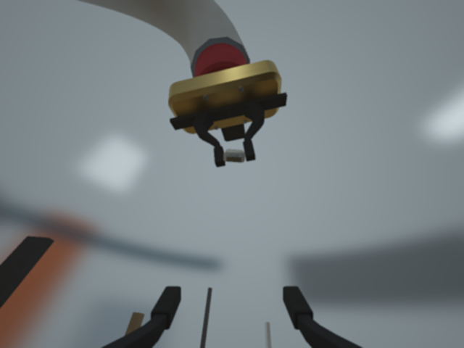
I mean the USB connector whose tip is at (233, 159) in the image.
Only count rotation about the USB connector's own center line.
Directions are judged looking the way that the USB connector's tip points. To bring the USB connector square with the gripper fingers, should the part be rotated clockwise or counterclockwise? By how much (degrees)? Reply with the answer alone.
Clockwise, 16°
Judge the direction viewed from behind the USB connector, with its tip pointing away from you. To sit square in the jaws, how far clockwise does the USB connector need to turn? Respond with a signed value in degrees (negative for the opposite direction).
16
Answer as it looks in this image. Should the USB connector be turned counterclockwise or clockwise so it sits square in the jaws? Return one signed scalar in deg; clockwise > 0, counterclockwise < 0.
-16
